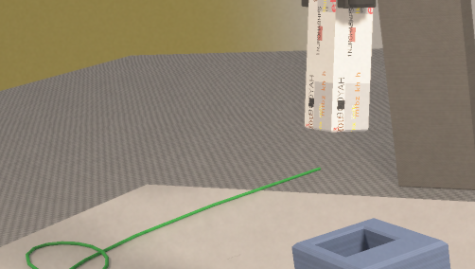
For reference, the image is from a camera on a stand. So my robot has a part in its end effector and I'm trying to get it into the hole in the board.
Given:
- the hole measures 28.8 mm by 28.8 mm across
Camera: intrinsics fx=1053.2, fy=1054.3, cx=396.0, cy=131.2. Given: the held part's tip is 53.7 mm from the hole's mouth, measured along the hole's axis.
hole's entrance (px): (355, 240)
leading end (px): (336, 129)
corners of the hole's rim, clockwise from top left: (313, 243), (363, 226), (397, 238), (346, 256)
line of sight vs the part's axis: 85°
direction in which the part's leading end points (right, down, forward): [-0.04, 1.00, 0.09]
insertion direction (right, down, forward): [0.11, 0.97, 0.22]
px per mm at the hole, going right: 2.1
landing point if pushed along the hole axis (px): (350, 239)

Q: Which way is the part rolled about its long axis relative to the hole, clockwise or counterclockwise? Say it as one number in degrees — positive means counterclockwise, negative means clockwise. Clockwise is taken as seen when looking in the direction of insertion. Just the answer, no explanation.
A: 4

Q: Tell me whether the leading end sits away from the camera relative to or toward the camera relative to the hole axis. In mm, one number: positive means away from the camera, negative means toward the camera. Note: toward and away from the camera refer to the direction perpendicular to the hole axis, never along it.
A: 3

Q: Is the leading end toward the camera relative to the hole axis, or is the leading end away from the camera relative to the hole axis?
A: away

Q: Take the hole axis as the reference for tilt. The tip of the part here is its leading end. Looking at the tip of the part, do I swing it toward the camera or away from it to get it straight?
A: Away

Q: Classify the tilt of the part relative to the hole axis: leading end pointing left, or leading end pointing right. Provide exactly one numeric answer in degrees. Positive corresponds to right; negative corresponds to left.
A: -9

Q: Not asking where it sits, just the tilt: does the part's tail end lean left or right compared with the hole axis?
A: right
